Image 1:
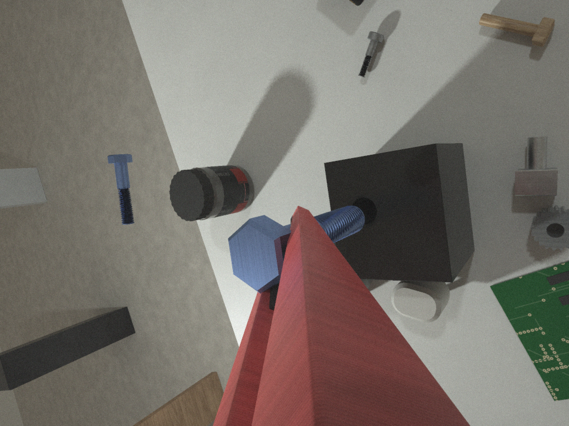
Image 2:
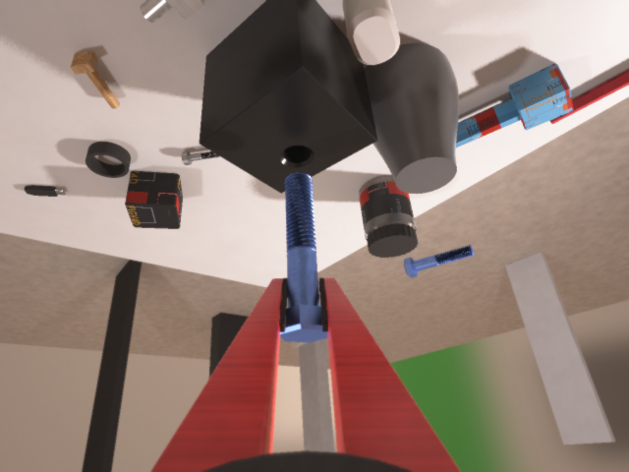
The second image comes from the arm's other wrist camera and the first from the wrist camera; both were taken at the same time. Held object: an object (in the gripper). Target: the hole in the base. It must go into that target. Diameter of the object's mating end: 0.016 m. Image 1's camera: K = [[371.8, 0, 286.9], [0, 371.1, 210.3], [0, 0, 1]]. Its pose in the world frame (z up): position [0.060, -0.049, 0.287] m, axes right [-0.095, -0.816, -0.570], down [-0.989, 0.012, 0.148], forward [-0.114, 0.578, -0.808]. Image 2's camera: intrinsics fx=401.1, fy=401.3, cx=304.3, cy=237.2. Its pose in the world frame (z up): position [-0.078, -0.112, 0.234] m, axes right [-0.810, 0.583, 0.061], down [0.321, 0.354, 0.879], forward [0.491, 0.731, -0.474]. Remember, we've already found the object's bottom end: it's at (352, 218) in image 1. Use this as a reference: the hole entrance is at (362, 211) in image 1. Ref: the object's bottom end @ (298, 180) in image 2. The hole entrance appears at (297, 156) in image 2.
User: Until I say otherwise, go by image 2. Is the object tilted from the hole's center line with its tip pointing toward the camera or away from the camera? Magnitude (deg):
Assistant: 1 degree away

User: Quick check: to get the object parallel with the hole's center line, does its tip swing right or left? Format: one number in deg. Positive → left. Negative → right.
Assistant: 1

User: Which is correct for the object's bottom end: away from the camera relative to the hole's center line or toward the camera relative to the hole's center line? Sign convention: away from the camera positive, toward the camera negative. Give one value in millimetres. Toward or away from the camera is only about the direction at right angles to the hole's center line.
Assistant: -2.6

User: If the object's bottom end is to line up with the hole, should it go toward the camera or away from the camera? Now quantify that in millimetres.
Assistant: 2.6 mm away

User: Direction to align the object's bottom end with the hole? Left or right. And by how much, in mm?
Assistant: 0.2 mm right
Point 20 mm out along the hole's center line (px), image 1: (348, 216)
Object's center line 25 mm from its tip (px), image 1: (332, 226)
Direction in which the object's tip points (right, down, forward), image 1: [0.55, -0.14, 0.82]
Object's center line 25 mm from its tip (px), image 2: (300, 217)
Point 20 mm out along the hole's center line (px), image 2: (298, 183)
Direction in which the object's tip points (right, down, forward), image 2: [-0.04, -0.87, 0.49]
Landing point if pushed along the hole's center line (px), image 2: (296, 154)
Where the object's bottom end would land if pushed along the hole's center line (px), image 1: (366, 213)
